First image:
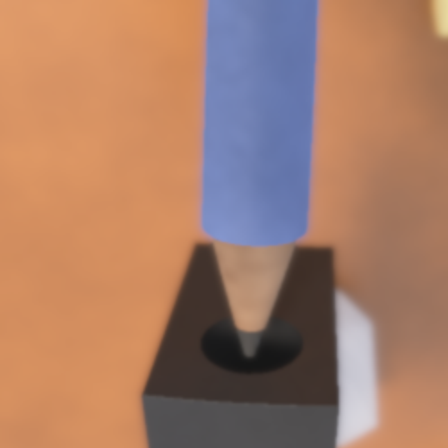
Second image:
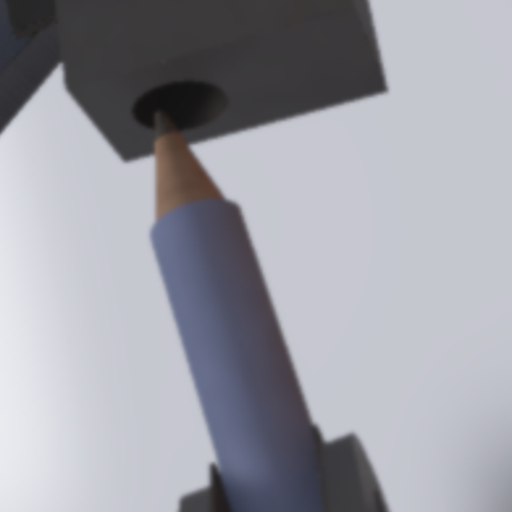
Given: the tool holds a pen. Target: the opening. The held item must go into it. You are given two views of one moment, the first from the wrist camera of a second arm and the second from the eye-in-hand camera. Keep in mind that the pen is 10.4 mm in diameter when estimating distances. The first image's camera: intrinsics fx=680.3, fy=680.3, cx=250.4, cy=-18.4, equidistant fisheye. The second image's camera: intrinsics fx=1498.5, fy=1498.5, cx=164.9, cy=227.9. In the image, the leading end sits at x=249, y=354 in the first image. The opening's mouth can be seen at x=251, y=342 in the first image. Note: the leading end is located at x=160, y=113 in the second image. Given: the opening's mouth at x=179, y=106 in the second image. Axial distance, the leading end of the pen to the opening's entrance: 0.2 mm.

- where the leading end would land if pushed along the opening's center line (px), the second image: x=160, y=112
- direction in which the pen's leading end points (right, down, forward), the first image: [-0.03, 1.00, -0.02]

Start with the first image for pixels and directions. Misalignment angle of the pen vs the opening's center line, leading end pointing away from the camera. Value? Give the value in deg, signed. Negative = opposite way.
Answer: -8

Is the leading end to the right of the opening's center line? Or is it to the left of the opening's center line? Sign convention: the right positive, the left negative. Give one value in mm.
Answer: -0.3
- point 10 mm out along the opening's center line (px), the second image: x=191, y=184
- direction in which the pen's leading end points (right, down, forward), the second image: [-0.26, -0.86, 0.44]
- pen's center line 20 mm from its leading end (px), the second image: x=209, y=268

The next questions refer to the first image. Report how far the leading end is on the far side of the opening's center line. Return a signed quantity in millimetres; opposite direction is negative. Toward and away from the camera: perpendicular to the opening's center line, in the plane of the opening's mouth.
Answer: -2.3
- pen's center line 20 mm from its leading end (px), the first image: x=256, y=173
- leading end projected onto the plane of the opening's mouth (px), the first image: x=249, y=355
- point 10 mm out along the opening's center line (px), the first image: x=250, y=264

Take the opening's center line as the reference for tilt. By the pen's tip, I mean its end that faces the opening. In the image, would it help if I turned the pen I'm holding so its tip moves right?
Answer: Yes

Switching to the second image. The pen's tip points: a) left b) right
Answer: a

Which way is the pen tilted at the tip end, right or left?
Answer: Left
